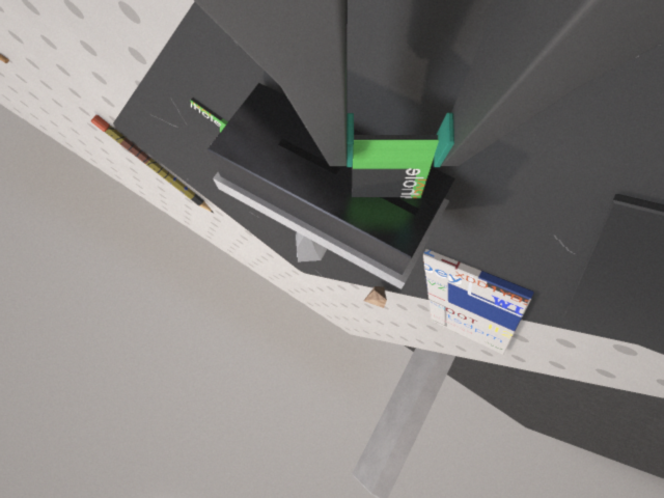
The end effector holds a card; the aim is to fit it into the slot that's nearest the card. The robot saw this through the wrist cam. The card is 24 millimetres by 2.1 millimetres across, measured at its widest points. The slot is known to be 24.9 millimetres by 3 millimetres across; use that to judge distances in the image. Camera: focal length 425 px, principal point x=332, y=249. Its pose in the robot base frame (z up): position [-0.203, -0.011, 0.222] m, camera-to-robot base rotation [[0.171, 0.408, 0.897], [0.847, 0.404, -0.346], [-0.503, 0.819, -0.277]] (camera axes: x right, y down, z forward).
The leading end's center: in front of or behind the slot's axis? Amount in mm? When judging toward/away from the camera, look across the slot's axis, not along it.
behind, 0.1 mm

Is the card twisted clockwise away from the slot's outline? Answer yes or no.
No

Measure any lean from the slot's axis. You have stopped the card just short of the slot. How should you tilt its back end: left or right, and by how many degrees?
Right, 2°

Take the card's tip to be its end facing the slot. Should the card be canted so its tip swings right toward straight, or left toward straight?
Left

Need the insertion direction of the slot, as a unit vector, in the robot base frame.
[0.98, -0.19, 0.00]

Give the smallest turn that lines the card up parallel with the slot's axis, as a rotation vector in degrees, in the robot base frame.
[1, 3, -3]

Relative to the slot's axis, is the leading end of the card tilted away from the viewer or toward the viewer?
toward

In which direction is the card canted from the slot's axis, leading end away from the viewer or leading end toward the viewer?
toward
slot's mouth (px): x=385, y=195
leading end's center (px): x=385, y=194
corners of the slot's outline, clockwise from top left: x=357, y=176, x=419, y=208, x=415, y=215, x=352, y=183
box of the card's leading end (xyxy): [351, 192, 420, 197]
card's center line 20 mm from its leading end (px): x=391, y=162
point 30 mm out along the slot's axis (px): x=397, y=149
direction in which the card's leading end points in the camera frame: [0.03, 0.39, 0.92]
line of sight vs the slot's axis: 27 degrees

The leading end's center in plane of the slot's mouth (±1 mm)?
yes
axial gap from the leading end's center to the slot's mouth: 0.5 mm
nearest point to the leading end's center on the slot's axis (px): x=386, y=195
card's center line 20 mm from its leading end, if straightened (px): x=393, y=166
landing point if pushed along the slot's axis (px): x=385, y=195
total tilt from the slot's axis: 4 degrees
